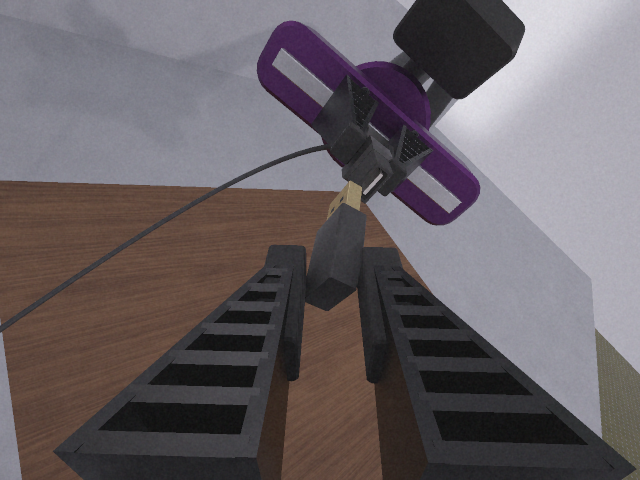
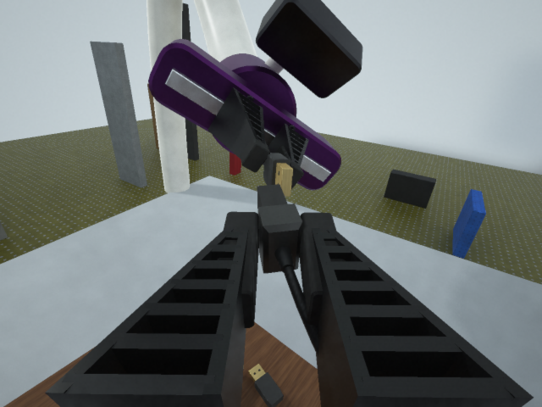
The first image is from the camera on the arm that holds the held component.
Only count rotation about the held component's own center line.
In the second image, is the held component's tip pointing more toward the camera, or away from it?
Toward

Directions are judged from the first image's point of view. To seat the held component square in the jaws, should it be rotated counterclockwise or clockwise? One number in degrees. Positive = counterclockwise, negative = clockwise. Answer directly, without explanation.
28

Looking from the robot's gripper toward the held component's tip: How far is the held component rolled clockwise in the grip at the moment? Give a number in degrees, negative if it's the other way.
28
